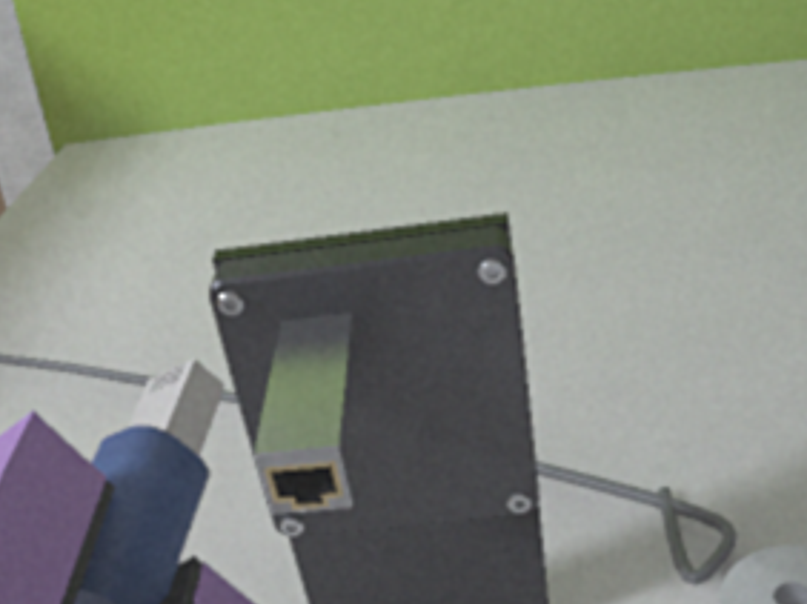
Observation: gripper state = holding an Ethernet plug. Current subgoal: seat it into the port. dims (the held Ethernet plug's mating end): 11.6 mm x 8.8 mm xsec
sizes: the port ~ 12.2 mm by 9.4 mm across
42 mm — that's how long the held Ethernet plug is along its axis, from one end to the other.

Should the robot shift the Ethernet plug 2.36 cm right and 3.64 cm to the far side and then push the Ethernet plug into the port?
No. Tilt the Ethernet plug's rear end 6° right and 18° to the near side, pivoting on its tip. Roll it 30° clockwise, as seen from its rear end. Then make that move, and push it straight in.
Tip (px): x=186, y=381
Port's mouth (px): x=304, y=482
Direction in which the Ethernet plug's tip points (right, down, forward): [0.18, -0.63, 0.75]
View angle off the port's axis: 41°
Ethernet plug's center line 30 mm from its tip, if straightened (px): x=146, y=508
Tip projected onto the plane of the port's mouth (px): x=213, y=301
